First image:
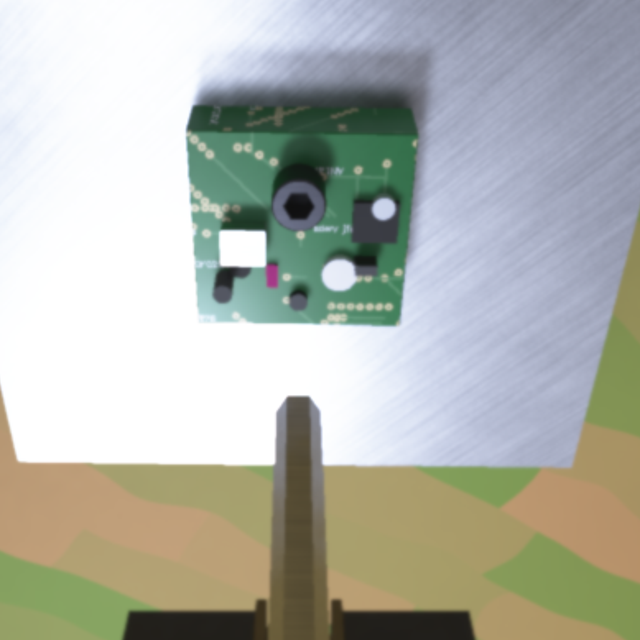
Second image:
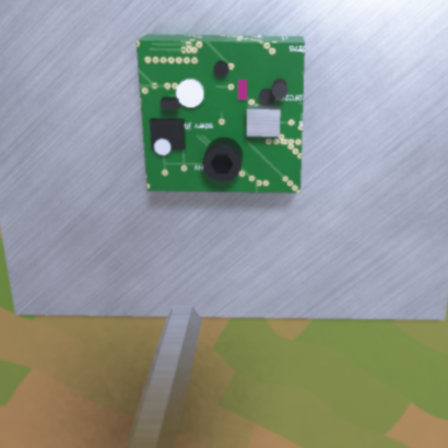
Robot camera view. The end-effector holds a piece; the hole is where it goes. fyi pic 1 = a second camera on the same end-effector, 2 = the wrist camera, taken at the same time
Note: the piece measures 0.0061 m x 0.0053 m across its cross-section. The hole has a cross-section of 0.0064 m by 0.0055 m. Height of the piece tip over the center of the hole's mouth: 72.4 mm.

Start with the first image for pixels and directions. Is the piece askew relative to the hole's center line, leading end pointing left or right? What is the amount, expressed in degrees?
0 degrees
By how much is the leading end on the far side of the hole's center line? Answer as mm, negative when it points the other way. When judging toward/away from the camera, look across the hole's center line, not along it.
-4
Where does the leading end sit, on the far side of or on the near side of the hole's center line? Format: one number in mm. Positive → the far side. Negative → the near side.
-4
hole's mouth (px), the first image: (298,206)
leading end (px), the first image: (298,409)
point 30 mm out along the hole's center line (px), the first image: (298,280)
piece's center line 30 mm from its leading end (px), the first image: (298,574)
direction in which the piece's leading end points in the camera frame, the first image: [0.00, -0.63, 0.78]
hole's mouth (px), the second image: (221,164)
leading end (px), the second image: (184,318)
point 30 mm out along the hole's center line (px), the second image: (210,204)
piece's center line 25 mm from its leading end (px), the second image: (156,422)
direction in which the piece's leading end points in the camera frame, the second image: [0.00, -0.38, 0.93]
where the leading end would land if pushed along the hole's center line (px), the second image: (222,176)
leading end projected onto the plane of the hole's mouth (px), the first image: (299,189)
